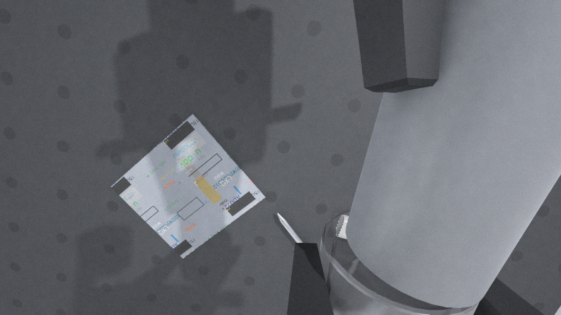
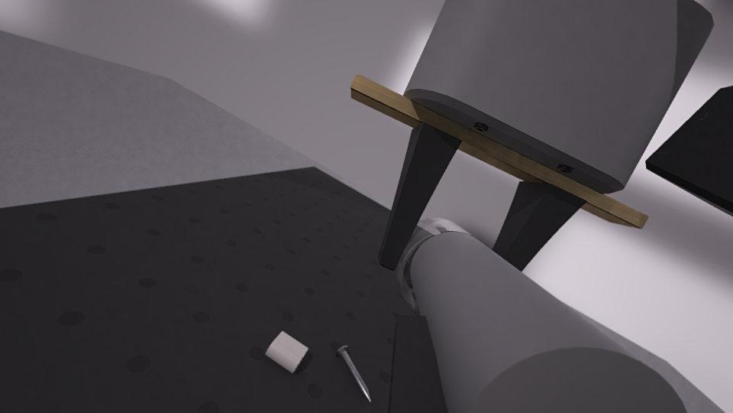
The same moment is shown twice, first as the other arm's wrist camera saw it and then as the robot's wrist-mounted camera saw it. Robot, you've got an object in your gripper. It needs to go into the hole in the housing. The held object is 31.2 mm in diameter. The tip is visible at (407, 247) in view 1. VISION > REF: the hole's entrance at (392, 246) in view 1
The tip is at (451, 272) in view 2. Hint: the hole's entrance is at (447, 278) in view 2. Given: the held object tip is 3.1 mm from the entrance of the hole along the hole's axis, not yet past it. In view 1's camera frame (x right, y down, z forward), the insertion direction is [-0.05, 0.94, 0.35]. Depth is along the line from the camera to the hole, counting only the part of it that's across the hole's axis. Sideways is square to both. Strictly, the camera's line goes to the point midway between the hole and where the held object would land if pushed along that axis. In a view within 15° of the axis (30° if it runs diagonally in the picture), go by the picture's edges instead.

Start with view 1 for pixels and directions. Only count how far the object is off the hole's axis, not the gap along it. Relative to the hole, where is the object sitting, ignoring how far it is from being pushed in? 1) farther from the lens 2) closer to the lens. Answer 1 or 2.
2
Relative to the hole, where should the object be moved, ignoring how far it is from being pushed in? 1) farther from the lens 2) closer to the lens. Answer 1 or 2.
1
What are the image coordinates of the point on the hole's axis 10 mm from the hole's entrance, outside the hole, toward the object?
(400, 216)
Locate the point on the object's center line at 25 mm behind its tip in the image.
(445, 157)
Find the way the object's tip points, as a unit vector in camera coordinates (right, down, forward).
[-0.13, 0.93, 0.35]
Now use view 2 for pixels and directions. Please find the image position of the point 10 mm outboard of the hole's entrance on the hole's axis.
(456, 290)
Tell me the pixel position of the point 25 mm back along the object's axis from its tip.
(471, 301)
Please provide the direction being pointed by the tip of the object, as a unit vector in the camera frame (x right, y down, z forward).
[0.05, -0.13, 0.99]
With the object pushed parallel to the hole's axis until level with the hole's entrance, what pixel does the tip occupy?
(449, 269)
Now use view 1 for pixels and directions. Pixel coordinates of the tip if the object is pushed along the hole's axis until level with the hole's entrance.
(404, 257)
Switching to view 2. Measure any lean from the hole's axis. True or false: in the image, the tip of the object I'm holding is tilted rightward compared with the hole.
True
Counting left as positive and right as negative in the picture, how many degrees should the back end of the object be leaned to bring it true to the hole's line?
-4.1°
